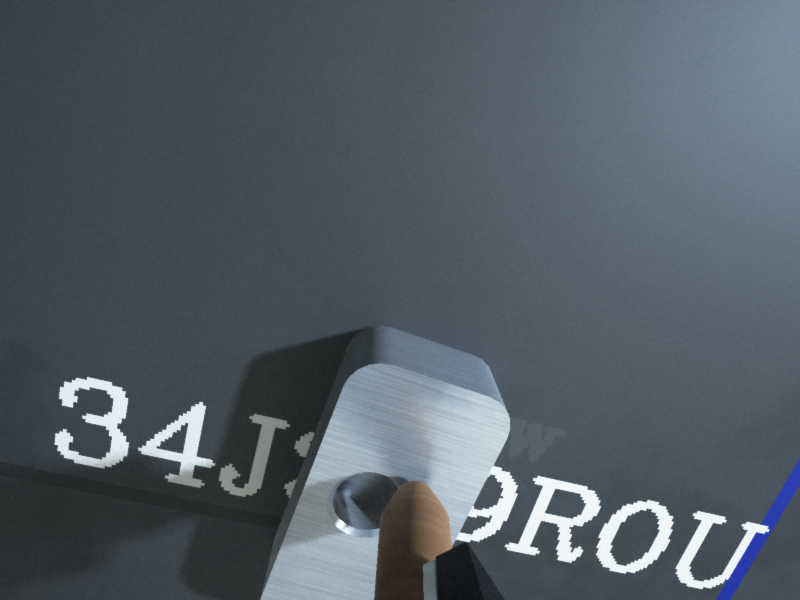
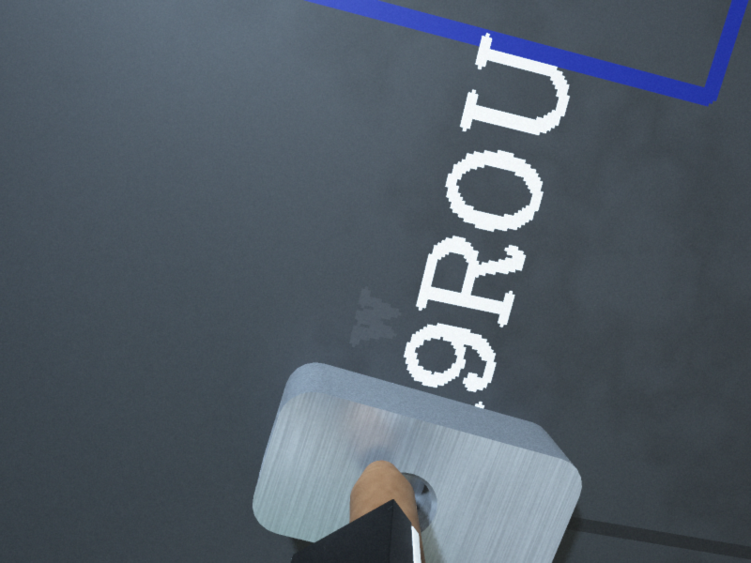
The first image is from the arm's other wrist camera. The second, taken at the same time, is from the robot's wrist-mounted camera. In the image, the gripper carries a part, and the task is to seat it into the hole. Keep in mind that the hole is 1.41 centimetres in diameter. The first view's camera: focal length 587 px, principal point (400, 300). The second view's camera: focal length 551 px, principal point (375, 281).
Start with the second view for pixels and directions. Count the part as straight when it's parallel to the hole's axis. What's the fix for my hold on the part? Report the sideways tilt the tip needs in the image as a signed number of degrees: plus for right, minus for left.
-3°

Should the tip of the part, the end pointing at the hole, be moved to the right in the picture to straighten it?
No

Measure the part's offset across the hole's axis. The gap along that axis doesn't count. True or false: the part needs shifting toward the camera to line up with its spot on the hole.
False

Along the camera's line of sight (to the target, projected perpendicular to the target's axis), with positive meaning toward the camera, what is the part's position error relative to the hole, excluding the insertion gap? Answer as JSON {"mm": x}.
{"mm": 9.7}

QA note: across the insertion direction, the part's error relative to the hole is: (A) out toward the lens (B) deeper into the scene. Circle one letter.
A

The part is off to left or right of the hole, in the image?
Left

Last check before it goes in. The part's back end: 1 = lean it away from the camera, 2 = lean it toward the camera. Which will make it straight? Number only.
2

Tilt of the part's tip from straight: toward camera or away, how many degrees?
Toward, 3°
